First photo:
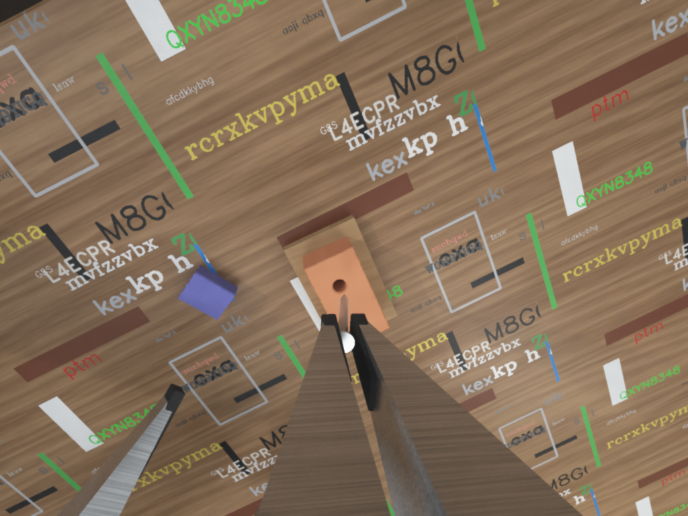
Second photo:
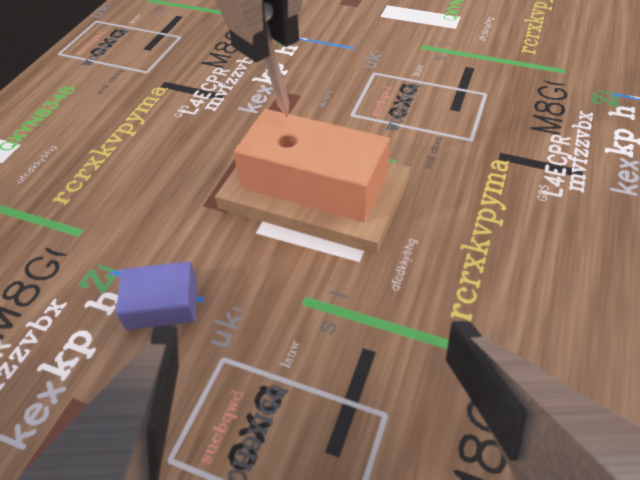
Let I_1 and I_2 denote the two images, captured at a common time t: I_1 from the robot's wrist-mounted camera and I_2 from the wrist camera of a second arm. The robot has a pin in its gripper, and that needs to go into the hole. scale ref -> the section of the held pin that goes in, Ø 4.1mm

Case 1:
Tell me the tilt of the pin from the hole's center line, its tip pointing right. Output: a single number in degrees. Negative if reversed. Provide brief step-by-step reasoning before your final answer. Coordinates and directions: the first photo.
Tip at (344, 294)
30 mm back along its center line: (343, 326)
If it were straight, that would be at (355, 326)
The difference has a component of 11.2 px left
At about 2.53 px/mm, that's 11.2 / 2.53 = 4.4 mm
Its back end leans asin(4.4 / 30) = 8° that way, so its tip points right
Answer: +8
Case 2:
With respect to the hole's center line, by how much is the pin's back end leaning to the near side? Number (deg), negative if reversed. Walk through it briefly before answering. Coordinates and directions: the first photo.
Tip at (344, 294)
30 mm back along its center line: (343, 326)
If it were straight, that would be at (355, 326)
The difference has a component of 3.6 px to the near side
At about 2.2 px/mm, that's 3.6 / 2.2 = 1.6 mm
Its back end leans asin(1.6 / 30) = 3° that way, so its tip points to the far side
Answer: +3
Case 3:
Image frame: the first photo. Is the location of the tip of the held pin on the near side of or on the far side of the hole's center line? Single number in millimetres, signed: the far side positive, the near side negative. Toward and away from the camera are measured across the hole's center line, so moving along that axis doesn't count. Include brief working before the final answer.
The first photo: tip at (344, 294), hole at (339, 286)
The second photo: tip at (287, 116), hole at (287, 139)
Let g be the gap along the axis, d the offset away from the first photo's camera, and s the offset to the right in the first photo
s ≈ 1.0 mm
In the first photo it looks 4.5 mm out along the axis: 0.42 g + 0.91 d - 0.01 s = 4.5
In the second photo it looks 8.0 mm out along the axis: 0.76 g - 0.38 d + 0.53 s = 8.0
Solving: g = 10.0 mm, d = 0.3 mm
Answer: +0.3
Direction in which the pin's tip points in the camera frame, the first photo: [0.02, -0.32, 0.95]
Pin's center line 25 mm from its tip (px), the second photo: (270, 58)
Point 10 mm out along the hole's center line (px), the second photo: (284, 117)
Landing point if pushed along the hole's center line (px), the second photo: (289, 138)
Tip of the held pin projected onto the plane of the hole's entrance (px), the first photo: (341, 286)
